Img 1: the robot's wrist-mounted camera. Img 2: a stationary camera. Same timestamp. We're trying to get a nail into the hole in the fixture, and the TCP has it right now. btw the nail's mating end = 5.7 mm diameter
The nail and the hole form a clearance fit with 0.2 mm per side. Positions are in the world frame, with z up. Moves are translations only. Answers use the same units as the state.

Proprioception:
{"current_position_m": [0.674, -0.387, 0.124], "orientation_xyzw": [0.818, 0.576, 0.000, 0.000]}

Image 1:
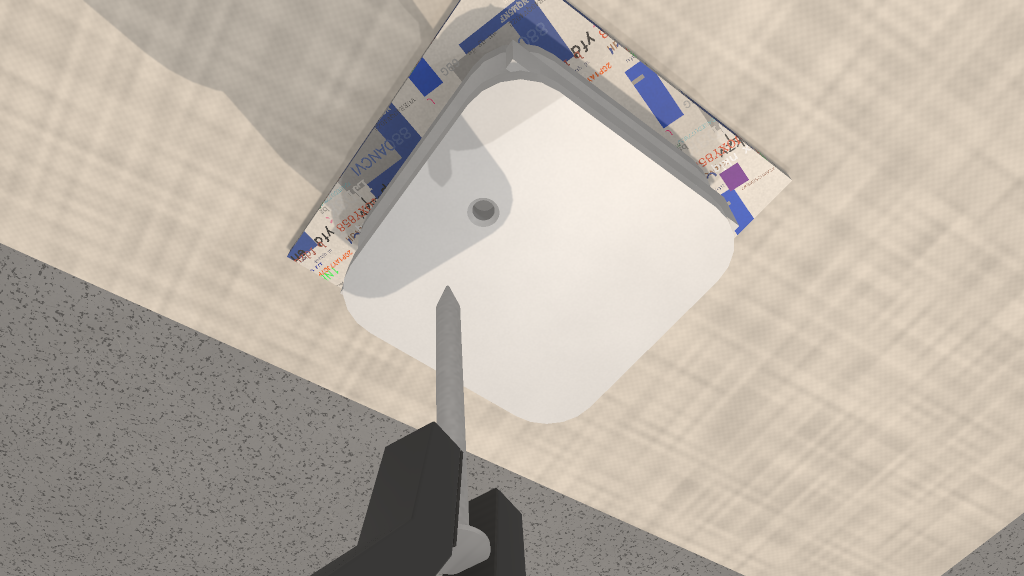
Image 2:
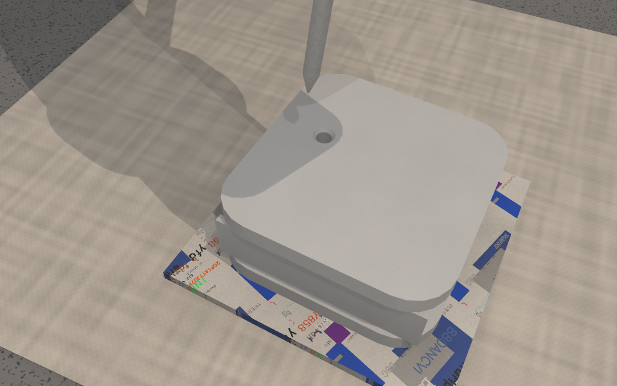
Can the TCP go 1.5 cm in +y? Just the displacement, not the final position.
[0.000, 0.015, 0.000]
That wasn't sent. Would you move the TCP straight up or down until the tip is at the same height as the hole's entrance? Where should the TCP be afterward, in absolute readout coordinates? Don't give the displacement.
[0.674, -0.387, 0.096]
